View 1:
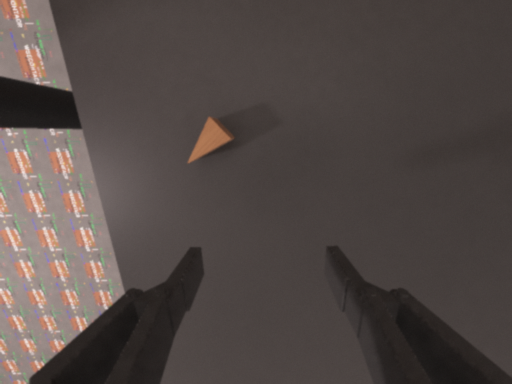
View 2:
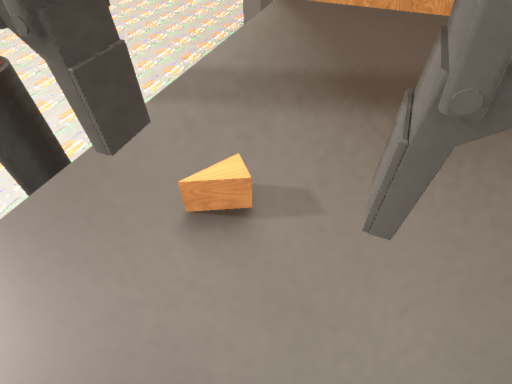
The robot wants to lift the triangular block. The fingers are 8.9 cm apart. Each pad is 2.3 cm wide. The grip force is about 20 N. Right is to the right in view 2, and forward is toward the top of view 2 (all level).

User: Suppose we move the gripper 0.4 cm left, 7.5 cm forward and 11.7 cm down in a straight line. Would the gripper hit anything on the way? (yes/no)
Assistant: yes
